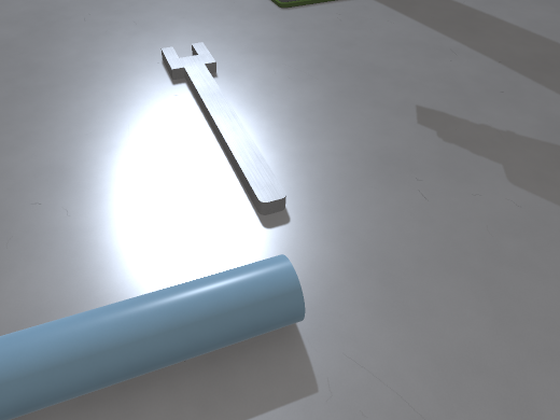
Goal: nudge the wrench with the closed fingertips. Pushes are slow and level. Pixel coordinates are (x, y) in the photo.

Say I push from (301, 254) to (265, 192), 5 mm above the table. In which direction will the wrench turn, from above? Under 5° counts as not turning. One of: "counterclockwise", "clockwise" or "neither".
neither
